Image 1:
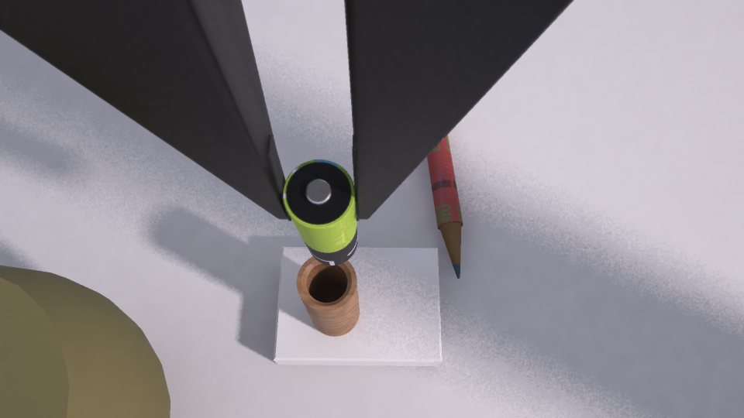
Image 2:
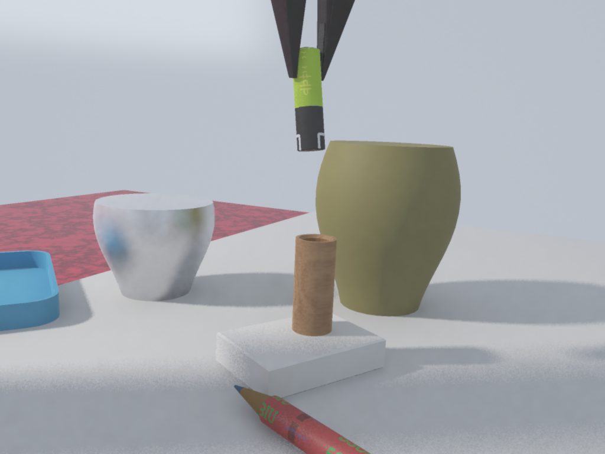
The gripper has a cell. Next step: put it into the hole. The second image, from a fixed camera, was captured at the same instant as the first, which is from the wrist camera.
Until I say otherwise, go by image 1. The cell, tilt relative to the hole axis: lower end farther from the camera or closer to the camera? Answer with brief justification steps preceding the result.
If it were straight, the cell would be seen about 20° from end-on
It's seen about 11° from end-on
Its top leans 20 - 11 = 9° closer to the camera, so its lower end points farther from the camera
Answer: Farther

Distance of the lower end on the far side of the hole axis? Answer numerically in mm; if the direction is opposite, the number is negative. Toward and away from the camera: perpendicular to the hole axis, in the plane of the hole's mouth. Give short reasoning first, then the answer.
Image 1: lower end at [332, 240], hole at [326, 281]
Image 2: lower end at [311, 150], hole at [316, 237]
Let g be the gap along the axis, d the offset away from image 1's camera, and s the offset to the right in image 1
s ≈ 4.8 mm
In image 1 it looks 10.6 mm out along the axis: 0.28 g + 0.96 d - 0.04 s = 10.6
In image 2 it looks 44.3 mm out along the axis: 0.98 g - 0.12 d - 0.16 s = 44.3
Solving: g = 45.7 mm, d = -2.1 mm
Answer: -2.1

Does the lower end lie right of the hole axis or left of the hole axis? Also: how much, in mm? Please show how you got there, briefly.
Lower end at [332, 240], hole at [326, 281]
Gap along the axis ≈ 45.8 mm
Pushed straight in, it lands at [341, 283]
Its miss has a component of 13.4 px right
Scale that way ≈ 2.78 px/mm
Offset = 13.4 / 2.78 = 4.8 mm
Answer: Right, 4.8 mm
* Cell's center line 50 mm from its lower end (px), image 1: [318, 192]
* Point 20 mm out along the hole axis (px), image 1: [322, 264]
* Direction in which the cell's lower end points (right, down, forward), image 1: [-0.01, 0.24, 0.97]
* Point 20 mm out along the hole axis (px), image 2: [318, 200]
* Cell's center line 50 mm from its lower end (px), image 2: [305, 50]
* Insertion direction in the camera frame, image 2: [-0.04, 0.98, 0.19]
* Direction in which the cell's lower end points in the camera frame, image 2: [0.06, 1.00, 0.07]
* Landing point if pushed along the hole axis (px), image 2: [307, 238]
